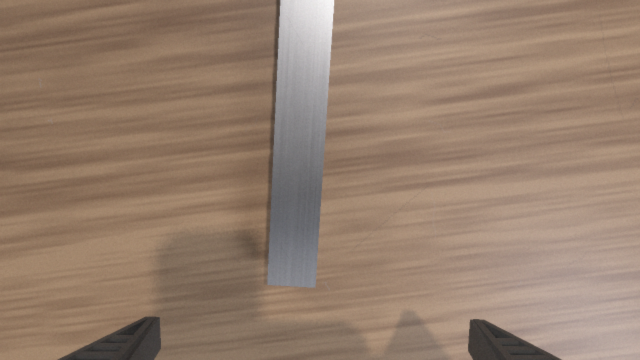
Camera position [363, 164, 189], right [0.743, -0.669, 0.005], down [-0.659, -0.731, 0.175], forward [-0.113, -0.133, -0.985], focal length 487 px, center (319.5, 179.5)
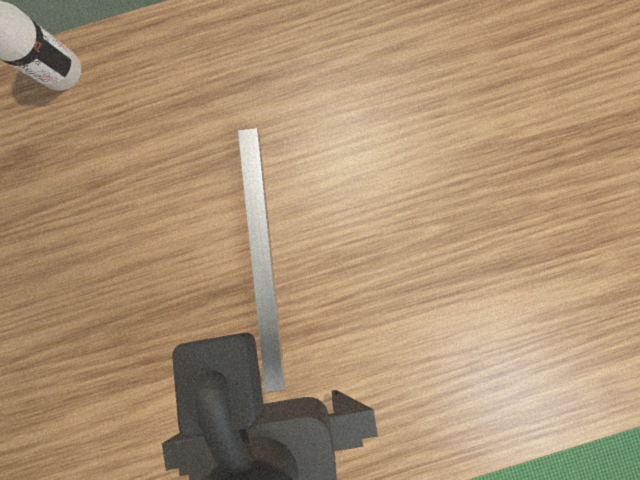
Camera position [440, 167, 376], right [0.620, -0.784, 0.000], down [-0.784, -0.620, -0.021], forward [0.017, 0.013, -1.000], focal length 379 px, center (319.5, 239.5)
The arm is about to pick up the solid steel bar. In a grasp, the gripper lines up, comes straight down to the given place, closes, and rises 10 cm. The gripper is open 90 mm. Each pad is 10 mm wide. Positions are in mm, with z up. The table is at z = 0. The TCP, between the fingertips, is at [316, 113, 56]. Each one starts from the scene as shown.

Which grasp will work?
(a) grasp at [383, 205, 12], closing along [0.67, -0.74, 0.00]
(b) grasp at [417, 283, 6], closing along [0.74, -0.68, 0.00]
(a)
